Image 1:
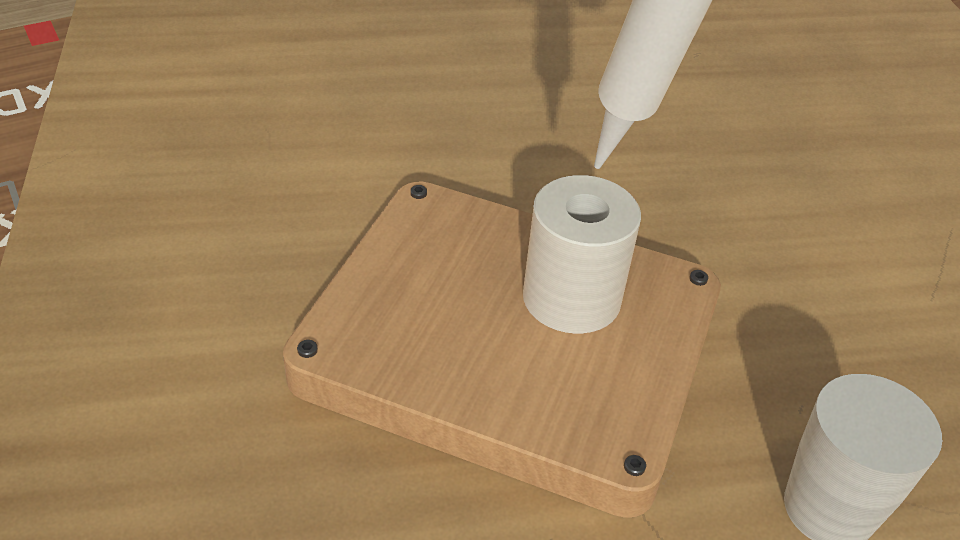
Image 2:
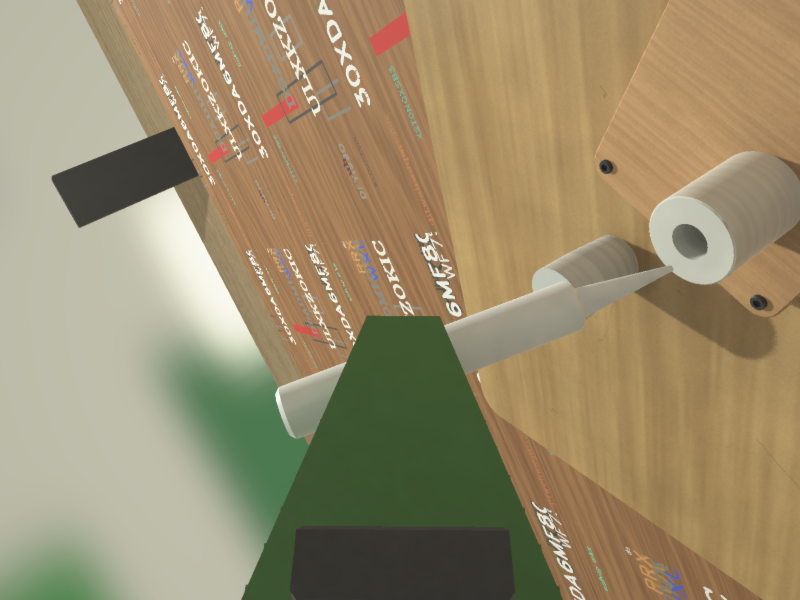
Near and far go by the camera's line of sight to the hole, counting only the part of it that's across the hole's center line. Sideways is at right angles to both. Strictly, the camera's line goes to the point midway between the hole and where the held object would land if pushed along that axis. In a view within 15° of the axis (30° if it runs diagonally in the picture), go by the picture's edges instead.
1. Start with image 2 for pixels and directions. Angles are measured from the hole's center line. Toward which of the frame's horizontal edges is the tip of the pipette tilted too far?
Toward the bottom edge

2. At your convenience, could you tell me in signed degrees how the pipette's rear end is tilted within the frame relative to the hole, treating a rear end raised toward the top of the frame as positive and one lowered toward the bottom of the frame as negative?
+13.5°

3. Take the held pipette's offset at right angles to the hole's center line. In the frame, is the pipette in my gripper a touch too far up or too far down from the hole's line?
down

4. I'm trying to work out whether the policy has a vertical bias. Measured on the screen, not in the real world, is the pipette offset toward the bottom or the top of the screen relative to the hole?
Bottom

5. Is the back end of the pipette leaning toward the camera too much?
No
